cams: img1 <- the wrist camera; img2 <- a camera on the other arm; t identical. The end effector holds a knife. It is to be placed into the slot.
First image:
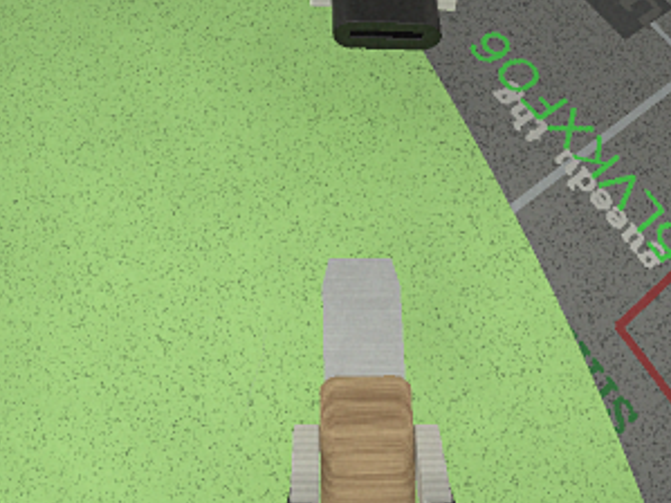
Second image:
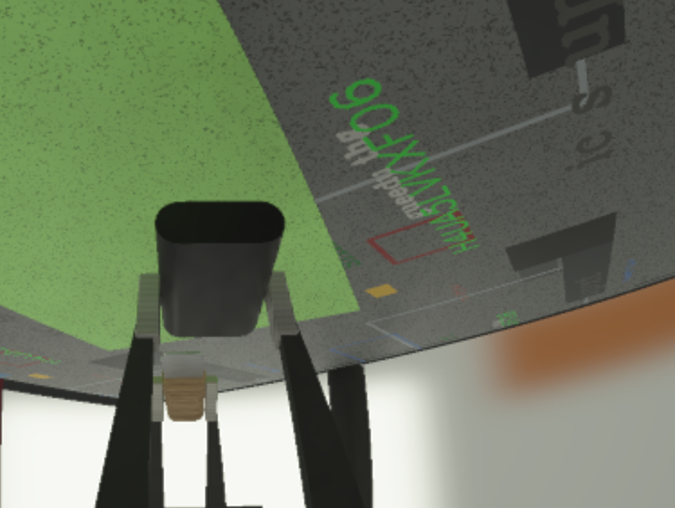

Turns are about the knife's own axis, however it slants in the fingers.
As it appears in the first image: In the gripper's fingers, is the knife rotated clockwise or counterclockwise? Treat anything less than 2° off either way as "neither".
neither
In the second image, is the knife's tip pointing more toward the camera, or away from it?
Toward
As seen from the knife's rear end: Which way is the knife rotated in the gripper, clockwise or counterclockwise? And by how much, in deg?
0°
